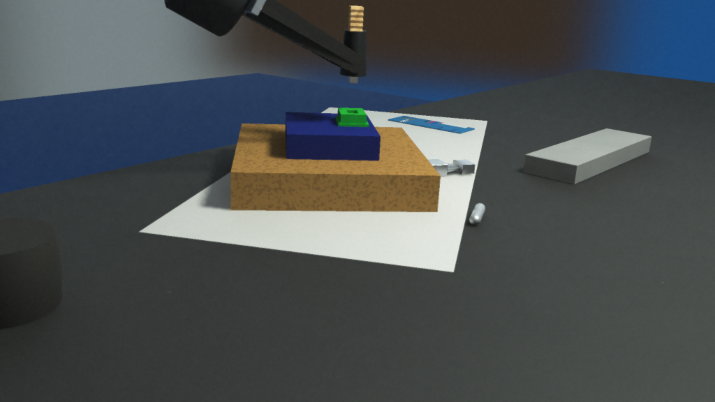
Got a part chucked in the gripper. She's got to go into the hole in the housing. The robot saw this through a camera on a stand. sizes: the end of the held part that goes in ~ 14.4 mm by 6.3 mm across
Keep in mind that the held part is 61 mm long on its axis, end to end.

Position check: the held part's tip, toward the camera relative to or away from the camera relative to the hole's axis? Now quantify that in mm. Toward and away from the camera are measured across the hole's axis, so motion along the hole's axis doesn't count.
Hard to tell from this view: probably between 12.0 mm toward and 8.0 mm away. I'd look again from closer, or from another side.
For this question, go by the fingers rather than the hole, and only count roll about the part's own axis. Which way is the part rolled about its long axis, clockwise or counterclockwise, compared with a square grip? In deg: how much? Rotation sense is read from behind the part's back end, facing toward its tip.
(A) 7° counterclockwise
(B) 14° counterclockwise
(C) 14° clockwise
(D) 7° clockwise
C
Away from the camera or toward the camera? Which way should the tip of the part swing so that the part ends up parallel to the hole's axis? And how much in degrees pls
0°
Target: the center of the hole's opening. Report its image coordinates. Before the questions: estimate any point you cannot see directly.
(352, 111)
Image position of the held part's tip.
(352, 82)
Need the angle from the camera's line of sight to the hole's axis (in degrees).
80°
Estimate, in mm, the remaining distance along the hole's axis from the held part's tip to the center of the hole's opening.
24.5 mm
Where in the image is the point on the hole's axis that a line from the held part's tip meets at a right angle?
(353, 82)
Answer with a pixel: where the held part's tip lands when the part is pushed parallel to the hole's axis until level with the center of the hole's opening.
(351, 111)
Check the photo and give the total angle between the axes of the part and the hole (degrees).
0°
